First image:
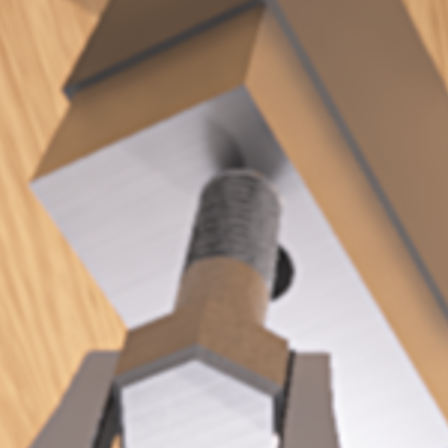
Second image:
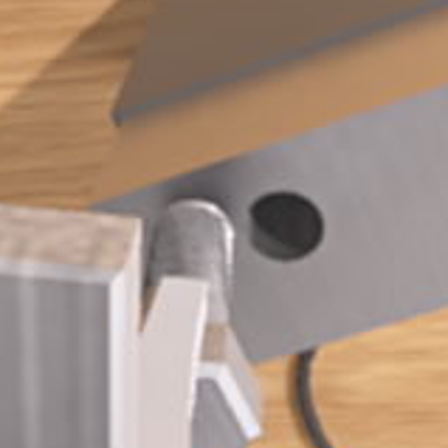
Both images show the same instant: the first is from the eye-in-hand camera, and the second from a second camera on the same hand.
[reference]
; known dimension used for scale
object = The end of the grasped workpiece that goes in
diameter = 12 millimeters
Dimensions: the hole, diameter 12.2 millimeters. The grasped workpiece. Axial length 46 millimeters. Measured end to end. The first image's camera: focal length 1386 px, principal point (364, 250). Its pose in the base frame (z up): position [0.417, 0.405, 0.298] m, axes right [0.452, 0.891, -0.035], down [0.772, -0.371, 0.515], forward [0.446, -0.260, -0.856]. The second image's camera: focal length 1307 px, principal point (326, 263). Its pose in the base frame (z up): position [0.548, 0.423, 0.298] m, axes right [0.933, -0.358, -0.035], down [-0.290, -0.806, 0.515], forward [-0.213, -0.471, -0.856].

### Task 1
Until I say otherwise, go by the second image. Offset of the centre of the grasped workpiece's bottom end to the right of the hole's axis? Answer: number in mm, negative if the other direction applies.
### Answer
-13

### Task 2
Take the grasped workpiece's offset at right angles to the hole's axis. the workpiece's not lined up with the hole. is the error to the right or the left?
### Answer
to the left

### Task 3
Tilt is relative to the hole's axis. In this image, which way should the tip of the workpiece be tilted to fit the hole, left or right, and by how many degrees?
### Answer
Right, 4 degrees

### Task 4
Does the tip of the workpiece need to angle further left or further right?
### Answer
Further right
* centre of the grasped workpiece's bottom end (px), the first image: (241, 203)
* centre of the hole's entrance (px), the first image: (253, 270)
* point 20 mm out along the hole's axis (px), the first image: (237, 349)
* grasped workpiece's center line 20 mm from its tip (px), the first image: (224, 289)
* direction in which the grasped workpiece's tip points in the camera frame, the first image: [0.03, -0.57, 0.82]
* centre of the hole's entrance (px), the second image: (284, 226)
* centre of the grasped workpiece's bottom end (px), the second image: (193, 234)
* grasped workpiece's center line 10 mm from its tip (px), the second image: (188, 270)
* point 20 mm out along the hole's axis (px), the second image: (274, 299)
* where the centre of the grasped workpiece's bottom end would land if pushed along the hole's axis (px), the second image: (196, 221)
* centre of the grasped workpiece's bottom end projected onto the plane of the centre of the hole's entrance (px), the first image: (244, 190)
